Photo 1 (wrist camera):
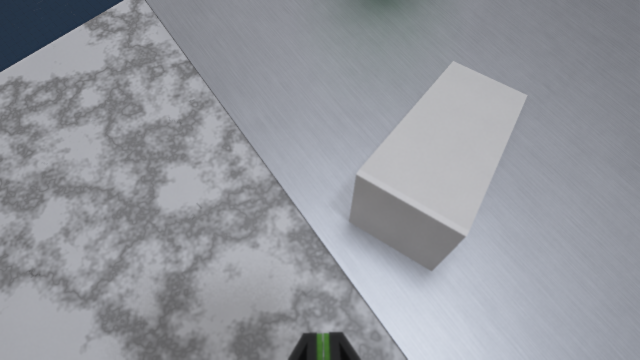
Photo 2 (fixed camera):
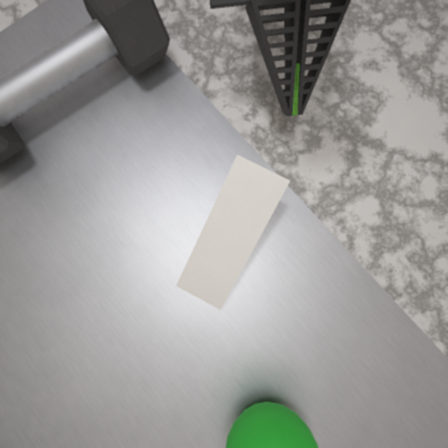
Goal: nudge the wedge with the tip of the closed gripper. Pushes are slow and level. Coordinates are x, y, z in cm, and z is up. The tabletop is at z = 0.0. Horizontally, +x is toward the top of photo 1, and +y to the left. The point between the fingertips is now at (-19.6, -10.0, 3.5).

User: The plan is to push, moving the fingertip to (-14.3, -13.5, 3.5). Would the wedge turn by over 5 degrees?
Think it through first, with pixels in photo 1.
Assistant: The push goes from (323, 346) to (426, 173).
In photo 1, it goes mostly up.
The center of mass is at (436, 164). Projected to the push's height, it's at (450, 137).
The push's line passes through the center of mass.
Pushing up, through the center of mass, slides it with almost no turn.
Answer: No.
